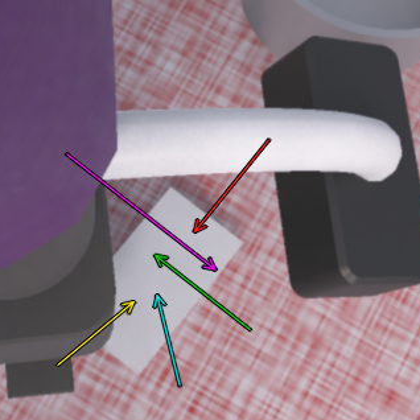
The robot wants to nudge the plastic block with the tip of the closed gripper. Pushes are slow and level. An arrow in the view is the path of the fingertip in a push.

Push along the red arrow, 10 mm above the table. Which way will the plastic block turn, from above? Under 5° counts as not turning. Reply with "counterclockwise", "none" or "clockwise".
none
